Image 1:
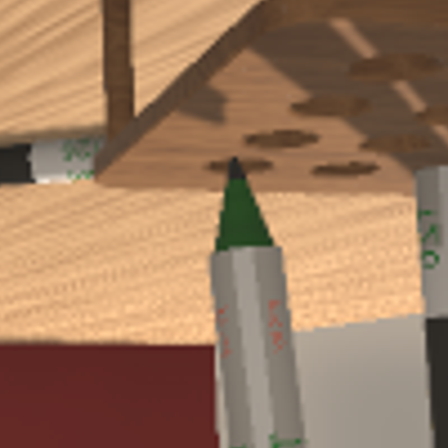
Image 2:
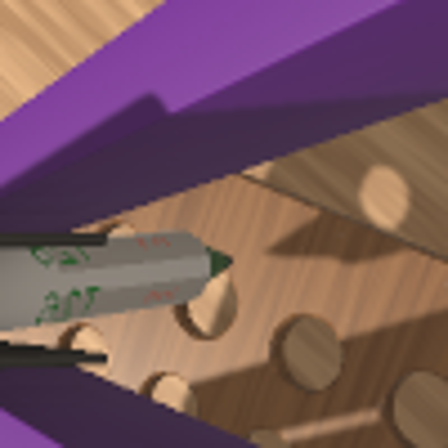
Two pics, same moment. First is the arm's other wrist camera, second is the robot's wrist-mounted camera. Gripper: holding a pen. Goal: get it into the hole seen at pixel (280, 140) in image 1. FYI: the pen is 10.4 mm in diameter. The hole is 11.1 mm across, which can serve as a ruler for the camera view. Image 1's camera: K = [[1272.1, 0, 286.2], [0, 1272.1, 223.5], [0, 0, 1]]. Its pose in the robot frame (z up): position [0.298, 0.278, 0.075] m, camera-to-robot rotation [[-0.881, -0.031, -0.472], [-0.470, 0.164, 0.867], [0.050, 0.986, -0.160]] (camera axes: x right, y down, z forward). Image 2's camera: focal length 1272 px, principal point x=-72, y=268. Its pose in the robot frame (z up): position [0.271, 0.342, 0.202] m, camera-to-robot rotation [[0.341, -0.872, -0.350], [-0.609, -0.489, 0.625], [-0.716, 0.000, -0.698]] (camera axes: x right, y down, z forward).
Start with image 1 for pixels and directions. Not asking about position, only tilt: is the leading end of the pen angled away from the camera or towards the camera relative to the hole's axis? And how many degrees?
0.5° away

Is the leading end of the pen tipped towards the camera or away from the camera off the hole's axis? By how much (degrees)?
0.5° away

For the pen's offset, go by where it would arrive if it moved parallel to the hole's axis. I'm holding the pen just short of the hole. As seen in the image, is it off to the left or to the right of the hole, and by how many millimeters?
To the left, 6.7 mm

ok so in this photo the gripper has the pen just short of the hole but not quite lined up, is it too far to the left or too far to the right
too far to the left

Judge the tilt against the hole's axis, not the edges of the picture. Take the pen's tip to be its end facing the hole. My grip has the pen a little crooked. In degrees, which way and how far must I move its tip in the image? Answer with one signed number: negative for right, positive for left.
-4.1°

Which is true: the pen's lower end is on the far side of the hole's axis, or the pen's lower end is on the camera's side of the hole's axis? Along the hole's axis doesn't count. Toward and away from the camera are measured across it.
camera's side

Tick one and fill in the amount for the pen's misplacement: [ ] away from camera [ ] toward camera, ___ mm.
Toward camera, 6.9 mm

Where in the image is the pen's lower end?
x=233, y=157

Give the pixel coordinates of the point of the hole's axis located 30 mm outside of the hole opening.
x=290, y=346

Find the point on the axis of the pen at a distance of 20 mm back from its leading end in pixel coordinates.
x=250, y=299

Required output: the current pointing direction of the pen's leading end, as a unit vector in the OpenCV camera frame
[-0.12, -0.98, 0.17]

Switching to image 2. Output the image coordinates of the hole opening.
x=204, y=302

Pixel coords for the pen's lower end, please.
x=230, y=260

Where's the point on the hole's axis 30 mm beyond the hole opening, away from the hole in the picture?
x=83, y=306

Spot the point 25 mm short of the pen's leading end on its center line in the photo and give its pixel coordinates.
x=131, y=272

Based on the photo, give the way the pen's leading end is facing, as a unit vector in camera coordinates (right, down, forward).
[0.71, -0.07, 0.70]

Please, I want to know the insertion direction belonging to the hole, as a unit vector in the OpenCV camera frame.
[0.72, 0.00, 0.70]

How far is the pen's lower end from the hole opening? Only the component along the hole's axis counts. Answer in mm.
3.8 mm

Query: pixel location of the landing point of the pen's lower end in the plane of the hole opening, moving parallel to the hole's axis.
x=244, y=260

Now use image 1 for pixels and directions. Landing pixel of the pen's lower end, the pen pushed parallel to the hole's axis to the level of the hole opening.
x=232, y=131

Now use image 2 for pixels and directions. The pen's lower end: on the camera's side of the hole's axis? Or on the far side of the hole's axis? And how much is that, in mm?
7.2 mm to the camera's side

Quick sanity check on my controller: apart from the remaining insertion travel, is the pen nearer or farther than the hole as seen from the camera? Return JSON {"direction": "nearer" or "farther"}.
{"direction": "nearer"}
